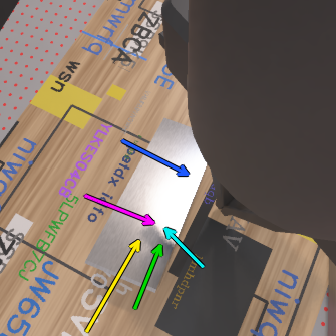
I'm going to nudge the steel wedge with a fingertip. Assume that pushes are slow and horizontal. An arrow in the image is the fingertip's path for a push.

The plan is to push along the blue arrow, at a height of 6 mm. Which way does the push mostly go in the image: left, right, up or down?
right

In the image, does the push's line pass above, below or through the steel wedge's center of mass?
Above it

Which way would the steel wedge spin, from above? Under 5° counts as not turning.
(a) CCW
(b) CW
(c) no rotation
b
